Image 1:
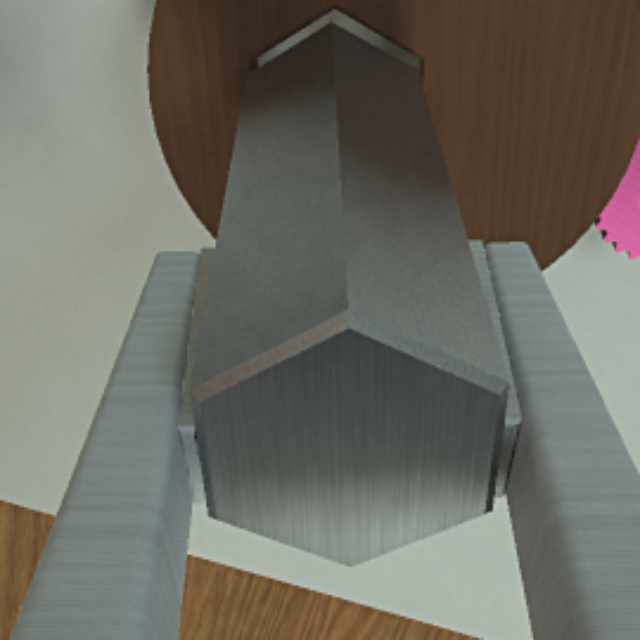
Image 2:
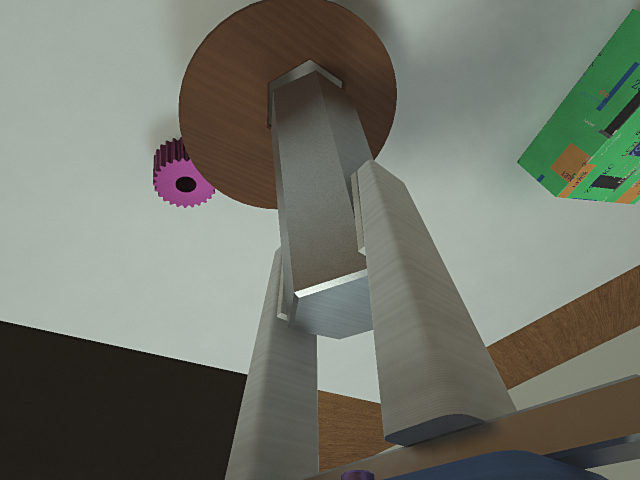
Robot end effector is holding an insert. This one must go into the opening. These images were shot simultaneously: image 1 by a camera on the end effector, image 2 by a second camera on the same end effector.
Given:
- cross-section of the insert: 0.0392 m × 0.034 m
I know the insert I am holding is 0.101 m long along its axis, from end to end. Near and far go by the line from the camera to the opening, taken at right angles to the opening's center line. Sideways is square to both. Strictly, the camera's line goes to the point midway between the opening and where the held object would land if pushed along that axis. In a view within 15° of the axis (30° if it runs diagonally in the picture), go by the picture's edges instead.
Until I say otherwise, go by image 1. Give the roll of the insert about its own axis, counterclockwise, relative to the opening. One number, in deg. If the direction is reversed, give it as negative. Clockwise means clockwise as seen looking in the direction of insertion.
-1

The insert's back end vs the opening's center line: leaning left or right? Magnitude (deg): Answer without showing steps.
right, 9 degrees

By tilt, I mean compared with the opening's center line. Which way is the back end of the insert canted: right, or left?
It's canted right.

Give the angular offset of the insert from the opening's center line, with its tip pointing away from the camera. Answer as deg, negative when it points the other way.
-1
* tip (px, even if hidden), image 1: [332, 117]
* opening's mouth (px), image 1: [336, 108]
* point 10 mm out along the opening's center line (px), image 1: [330, 122]
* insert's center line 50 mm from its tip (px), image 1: [338, 236]
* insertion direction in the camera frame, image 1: [0.15, -0.53, 0.84]
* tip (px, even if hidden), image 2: [309, 111]
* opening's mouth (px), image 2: [306, 105]
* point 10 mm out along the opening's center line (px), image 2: [312, 116]
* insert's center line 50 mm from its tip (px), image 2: [325, 187]
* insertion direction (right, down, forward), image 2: [-0.28, -0.71, 0.64]
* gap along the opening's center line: 6.2 mm
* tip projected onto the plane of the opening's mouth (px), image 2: [306, 105]
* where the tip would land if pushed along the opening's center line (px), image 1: [336, 108]

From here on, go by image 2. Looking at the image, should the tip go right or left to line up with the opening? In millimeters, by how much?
0.0 mm
